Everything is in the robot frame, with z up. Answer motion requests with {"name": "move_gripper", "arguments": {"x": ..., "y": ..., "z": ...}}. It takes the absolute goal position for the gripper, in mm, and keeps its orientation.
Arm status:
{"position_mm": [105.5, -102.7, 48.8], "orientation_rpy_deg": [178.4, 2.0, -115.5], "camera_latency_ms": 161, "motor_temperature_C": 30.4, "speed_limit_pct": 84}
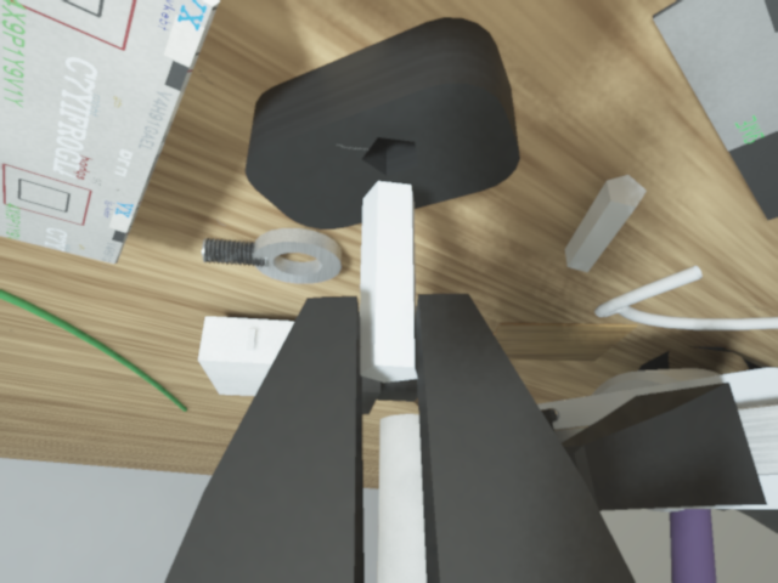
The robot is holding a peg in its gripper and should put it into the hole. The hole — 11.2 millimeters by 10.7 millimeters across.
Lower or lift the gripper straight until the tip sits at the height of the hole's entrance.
{"name": "move_gripper", "arguments": {"x": 105.5, "y": -102.7, "z": 39.3}}
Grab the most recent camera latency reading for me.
161 ms
